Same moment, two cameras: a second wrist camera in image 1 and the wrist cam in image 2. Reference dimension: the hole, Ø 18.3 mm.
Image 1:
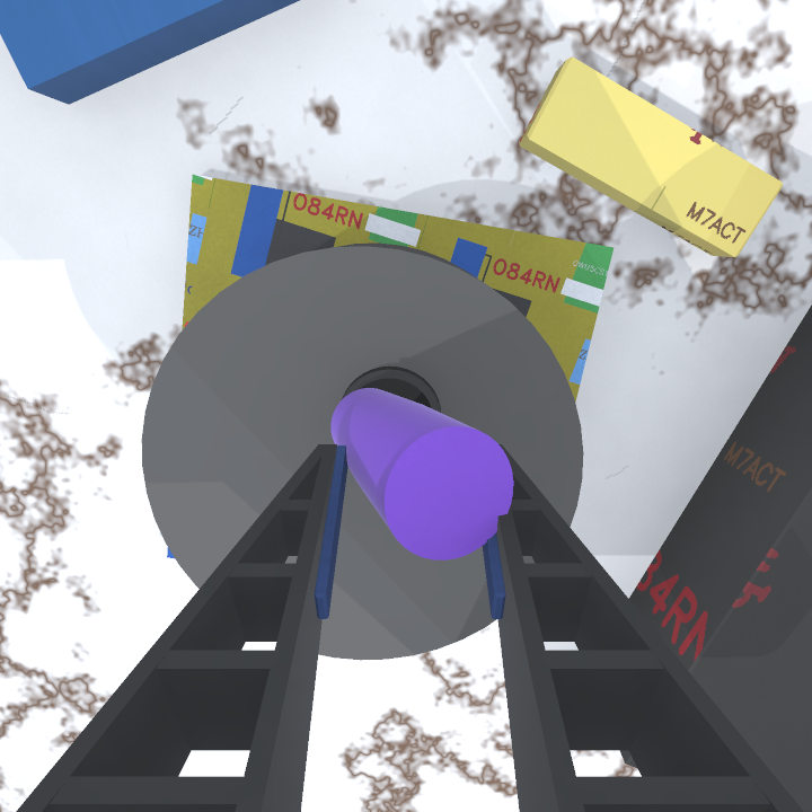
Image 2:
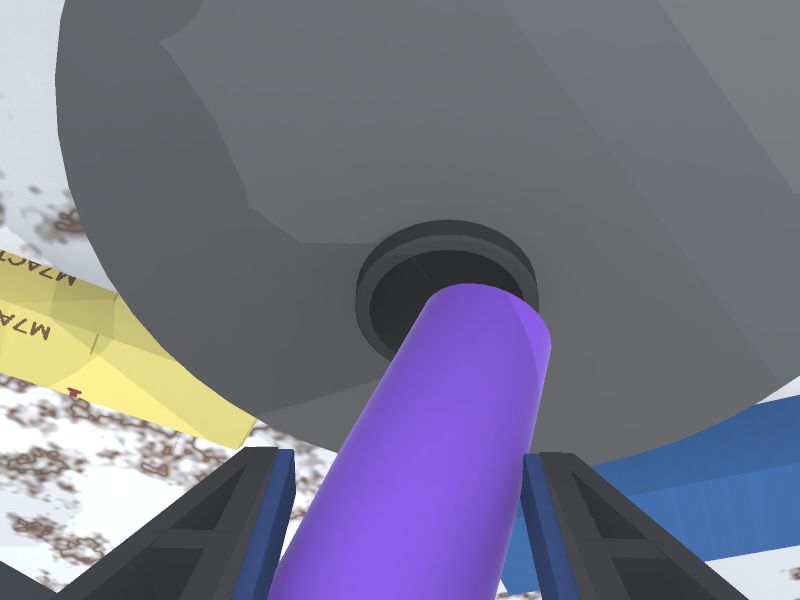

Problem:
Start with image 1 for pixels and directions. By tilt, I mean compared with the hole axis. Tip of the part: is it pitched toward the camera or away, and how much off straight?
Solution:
Away, 8°
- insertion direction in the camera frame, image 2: [0.02, -0.64, 0.77]
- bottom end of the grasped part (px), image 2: (484, 334)
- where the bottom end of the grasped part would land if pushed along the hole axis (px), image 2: (482, 314)
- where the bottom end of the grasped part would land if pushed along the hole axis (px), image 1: (369, 419)
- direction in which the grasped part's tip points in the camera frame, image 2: [0.34, -0.66, 0.67]
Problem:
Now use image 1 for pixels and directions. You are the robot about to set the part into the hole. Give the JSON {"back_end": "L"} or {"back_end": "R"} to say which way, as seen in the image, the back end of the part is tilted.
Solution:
{"back_end": "R"}
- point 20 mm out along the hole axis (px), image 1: (386, 454)
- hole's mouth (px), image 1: (389, 420)
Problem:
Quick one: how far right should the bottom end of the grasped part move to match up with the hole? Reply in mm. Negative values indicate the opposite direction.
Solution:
+4.3
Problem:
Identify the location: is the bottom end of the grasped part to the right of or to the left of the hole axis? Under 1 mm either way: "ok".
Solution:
left
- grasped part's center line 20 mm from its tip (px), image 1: (397, 449)
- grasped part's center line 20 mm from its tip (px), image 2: (429, 475)
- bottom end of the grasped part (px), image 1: (368, 425)
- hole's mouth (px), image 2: (446, 312)
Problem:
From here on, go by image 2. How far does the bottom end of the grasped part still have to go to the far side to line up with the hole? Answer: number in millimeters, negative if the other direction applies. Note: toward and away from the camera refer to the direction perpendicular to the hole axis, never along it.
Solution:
-0.7
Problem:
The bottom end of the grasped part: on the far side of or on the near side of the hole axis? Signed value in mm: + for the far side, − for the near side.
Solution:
+0.7
